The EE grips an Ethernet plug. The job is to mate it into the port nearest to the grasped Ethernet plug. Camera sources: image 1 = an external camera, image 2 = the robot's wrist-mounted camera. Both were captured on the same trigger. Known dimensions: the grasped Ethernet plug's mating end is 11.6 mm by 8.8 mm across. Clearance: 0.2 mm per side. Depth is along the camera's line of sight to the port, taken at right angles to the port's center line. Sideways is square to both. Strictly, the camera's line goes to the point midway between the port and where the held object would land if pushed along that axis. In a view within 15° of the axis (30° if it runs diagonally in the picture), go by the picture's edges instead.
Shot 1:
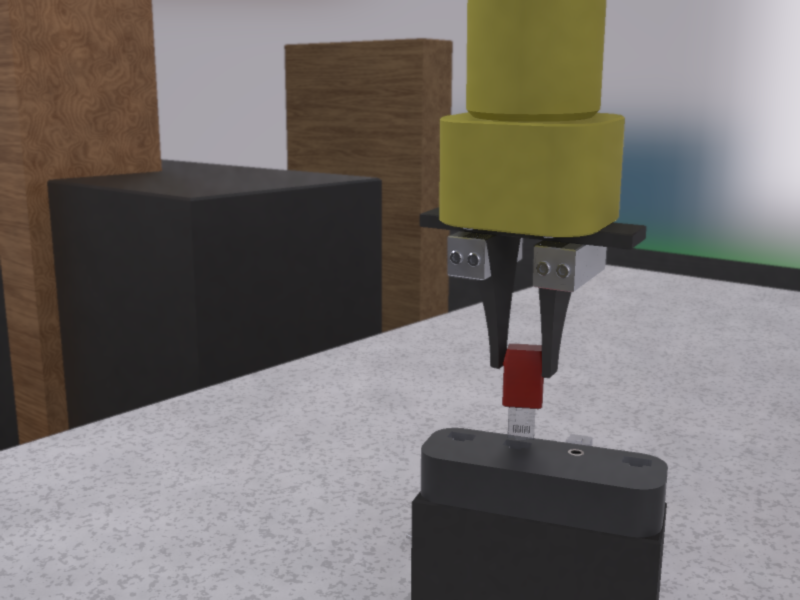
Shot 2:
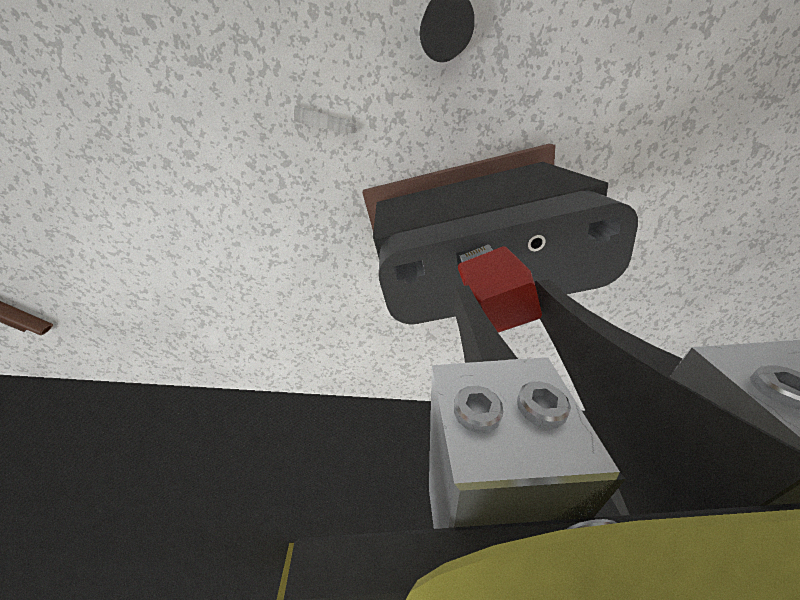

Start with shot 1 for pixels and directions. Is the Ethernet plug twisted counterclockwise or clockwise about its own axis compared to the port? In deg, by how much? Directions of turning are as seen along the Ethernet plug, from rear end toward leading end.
Counterclockwise, 10.5 degrees
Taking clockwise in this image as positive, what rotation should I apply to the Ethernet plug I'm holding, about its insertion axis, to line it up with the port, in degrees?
+10.5°
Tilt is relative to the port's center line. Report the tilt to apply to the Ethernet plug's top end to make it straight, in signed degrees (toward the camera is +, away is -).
+3.7°
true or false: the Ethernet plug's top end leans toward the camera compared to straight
false
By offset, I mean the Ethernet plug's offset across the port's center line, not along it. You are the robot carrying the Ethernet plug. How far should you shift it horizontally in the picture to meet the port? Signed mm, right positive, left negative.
-1.3 mm
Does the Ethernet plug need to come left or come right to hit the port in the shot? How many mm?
Left, 1.3 mm
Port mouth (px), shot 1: (517, 444)
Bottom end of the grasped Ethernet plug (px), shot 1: (520, 436)
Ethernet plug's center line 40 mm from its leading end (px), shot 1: (525, 348)
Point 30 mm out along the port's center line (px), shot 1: (520, 379)
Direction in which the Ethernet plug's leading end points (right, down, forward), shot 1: [-0.02, 0.99, 0.17]
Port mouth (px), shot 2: (471, 257)
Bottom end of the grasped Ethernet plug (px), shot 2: (476, 257)
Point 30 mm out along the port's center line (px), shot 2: (494, 295)
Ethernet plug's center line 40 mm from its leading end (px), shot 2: (510, 308)
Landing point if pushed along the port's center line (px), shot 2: (474, 253)
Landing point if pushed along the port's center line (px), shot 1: (520, 443)
